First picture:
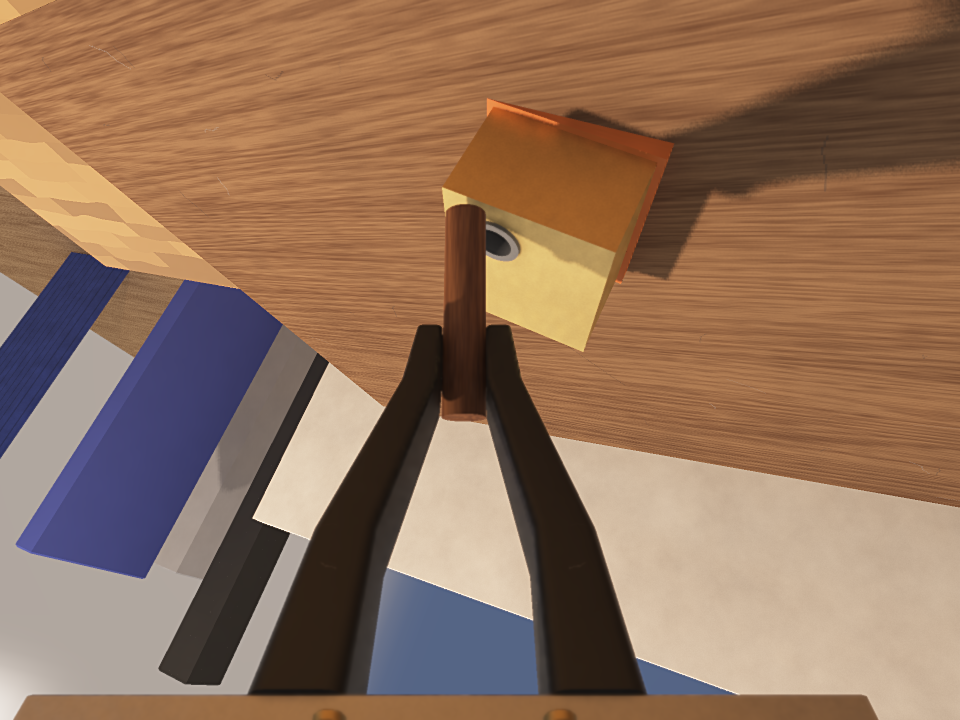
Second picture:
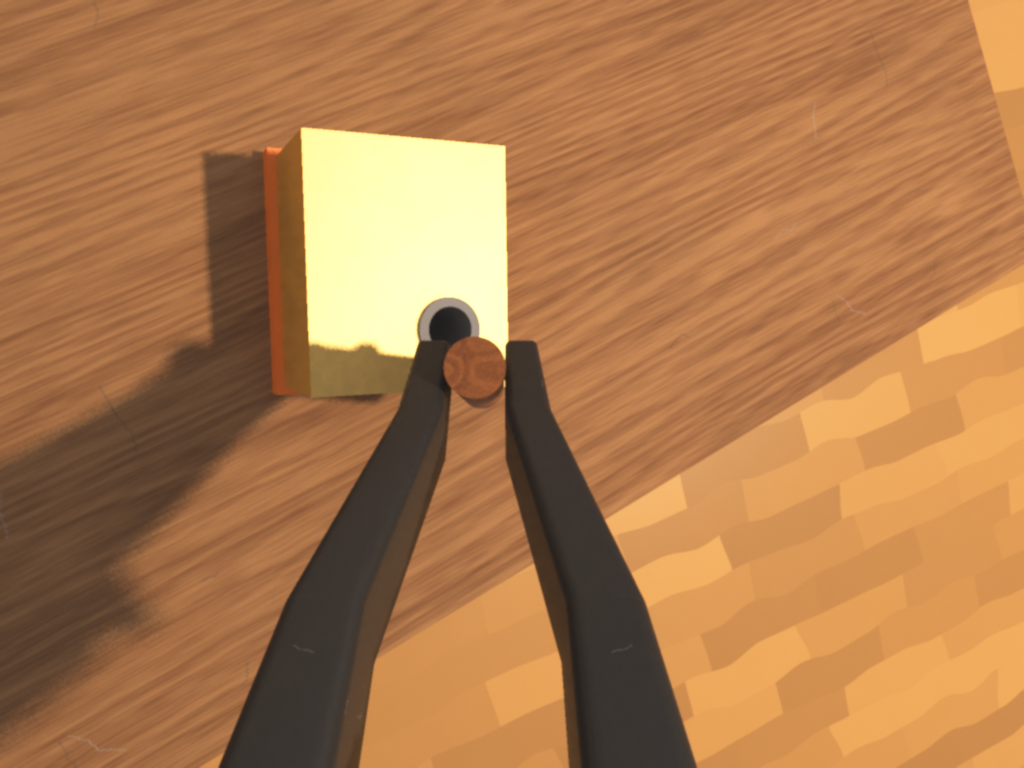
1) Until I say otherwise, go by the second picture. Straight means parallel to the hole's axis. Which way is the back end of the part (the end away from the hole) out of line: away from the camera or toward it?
Toward it
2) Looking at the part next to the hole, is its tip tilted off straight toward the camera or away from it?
Its tip is tilted off away from the camera.
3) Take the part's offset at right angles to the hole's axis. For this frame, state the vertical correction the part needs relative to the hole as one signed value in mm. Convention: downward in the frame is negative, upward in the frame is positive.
+16.4 mm
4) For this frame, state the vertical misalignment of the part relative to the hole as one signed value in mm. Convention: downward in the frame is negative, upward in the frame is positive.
-16.4 mm
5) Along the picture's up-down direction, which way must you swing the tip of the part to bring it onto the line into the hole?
Upward
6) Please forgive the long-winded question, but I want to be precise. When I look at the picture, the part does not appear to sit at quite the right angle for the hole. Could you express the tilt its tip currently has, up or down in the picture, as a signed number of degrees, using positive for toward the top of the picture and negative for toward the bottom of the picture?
-5°
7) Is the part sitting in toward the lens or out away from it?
out
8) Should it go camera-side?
Yes.
